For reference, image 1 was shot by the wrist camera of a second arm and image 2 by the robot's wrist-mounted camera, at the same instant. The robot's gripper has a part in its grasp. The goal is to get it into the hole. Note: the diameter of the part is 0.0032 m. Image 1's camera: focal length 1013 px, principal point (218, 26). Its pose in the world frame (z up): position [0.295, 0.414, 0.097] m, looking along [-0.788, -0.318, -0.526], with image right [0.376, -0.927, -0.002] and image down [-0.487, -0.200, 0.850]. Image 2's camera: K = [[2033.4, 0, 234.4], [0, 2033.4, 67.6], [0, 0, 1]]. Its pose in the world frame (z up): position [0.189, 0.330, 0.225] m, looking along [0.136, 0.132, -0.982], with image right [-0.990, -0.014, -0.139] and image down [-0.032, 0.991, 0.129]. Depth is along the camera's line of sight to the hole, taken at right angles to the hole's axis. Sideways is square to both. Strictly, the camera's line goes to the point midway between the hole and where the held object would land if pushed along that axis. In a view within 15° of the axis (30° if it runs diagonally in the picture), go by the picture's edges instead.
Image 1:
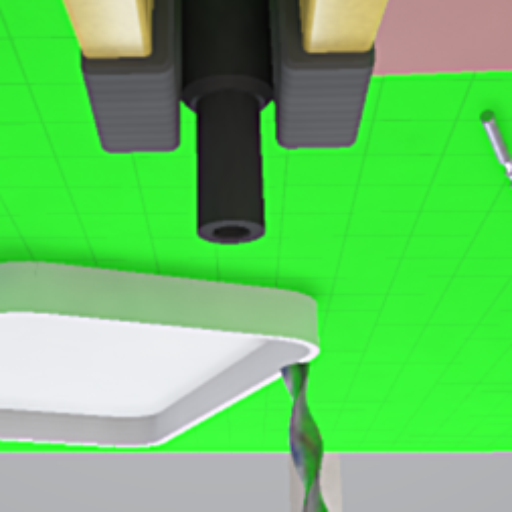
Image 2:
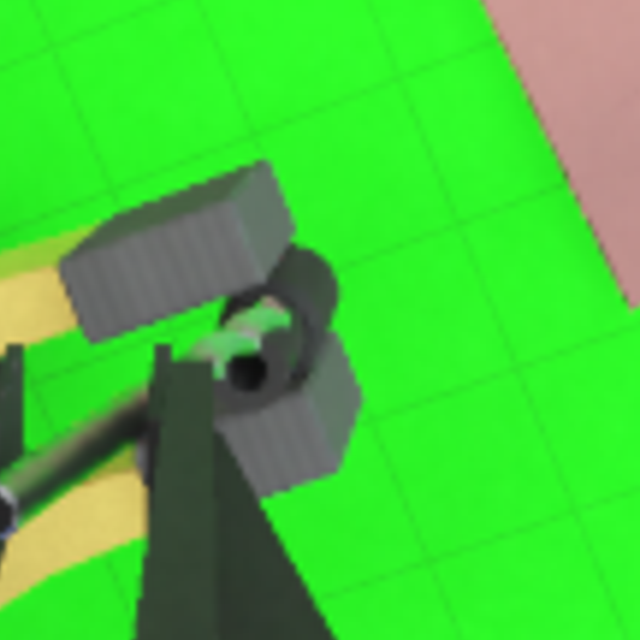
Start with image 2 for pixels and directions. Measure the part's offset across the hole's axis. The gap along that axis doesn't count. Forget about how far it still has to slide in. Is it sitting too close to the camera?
Yes
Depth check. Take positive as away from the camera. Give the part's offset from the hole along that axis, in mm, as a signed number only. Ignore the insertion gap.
-8.6
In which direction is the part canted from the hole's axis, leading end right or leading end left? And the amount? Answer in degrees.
Right, 9 degrees
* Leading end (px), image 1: (295, 366)
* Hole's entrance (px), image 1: (231, 232)
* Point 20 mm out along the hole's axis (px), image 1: (237, 457)
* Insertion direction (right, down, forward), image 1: [-0.02, -0.85, 0.52]
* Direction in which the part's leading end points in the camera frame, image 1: [-0.09, -0.75, 0.66]
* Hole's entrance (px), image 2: (247, 372)
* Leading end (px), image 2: (276, 312)
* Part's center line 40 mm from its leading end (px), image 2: (70, 457)
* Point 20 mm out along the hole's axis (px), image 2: (209, 442)
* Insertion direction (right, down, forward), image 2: [0.14, -0.11, 0.98]
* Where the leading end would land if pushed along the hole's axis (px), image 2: (293, 282)
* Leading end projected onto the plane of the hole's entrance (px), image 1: (288, 254)
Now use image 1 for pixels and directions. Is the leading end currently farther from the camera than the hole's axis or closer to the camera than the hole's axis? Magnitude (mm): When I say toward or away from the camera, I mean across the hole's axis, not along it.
Farther, 6.7 mm
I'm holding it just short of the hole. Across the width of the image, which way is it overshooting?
To the right.
